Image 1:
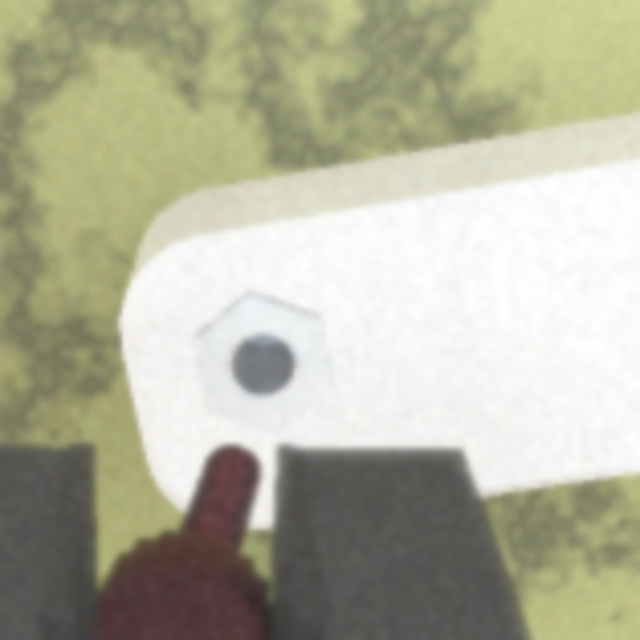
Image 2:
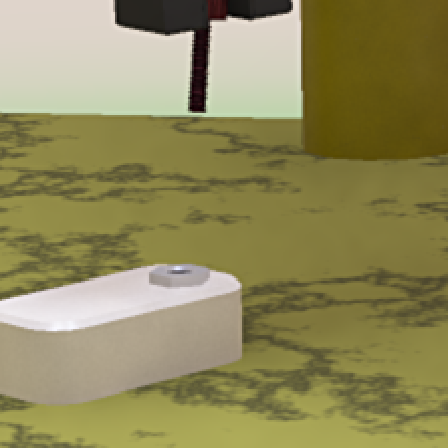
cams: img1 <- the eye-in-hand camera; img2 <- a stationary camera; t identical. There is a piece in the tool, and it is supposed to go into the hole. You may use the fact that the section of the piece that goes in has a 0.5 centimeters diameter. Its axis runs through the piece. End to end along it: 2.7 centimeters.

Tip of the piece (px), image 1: (233, 470)
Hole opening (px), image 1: (263, 367)
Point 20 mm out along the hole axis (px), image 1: (259, 446)
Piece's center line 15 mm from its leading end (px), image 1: (204, 557)
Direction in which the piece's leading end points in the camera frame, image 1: [0.15, -0.44, 0.88]
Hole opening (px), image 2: (179, 270)
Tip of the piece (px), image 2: (196, 111)
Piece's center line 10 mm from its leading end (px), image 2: (199, 70)
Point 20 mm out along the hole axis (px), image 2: (177, 192)
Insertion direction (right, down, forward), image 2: [0.04, 0.95, 0.31]
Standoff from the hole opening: 41 mm
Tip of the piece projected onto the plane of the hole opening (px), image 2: (200, 274)
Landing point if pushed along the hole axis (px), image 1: (246, 301)
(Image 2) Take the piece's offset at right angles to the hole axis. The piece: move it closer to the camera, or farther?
Farther
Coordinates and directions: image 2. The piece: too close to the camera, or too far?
Too close
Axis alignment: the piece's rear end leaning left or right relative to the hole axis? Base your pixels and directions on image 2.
Right
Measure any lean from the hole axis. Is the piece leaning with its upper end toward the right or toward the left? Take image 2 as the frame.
Its upper end is leaning toward the right.
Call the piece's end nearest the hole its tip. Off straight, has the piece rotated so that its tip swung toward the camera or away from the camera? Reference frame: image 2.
Toward the camera
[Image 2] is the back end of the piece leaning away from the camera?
yes
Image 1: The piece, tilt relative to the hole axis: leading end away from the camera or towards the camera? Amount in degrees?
1 degree towards
